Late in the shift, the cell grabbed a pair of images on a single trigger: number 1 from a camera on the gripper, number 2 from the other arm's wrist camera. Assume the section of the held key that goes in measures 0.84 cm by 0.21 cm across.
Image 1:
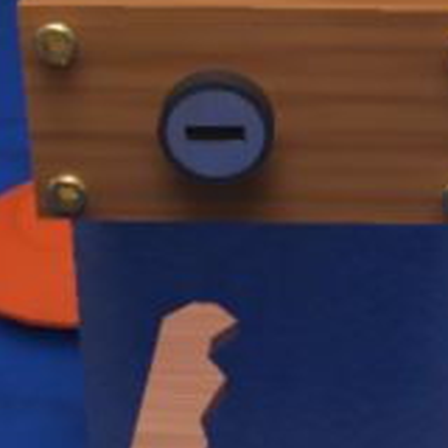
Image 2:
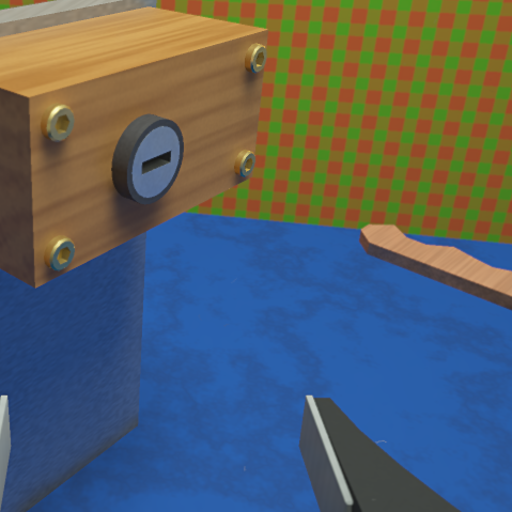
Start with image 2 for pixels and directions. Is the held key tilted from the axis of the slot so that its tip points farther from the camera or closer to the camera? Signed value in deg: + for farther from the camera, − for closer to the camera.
+2
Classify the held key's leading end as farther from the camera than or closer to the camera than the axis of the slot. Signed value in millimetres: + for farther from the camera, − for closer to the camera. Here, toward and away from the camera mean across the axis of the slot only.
+1.8
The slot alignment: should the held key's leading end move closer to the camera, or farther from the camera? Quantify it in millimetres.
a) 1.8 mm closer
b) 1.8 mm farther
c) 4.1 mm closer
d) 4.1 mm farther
a
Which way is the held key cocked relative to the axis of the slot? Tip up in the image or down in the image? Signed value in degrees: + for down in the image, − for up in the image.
-1
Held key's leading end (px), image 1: (204, 310)
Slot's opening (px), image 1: (215, 134)
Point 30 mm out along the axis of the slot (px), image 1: (197, 248)
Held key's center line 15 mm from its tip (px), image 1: (186, 398)
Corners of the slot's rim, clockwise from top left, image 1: (185, 125), (245, 126), (245, 142), (185, 141)
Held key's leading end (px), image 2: (363, 232)
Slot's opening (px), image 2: (156, 162)
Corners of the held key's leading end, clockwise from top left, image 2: (360, 229), (368, 224), (366, 236), (358, 241)
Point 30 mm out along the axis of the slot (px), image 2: (291, 210)
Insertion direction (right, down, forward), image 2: [-0.73, -0.31, 0.61]
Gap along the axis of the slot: 42.2 mm
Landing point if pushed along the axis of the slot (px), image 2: (162, 161)
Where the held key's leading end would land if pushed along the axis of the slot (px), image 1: (228, 136)
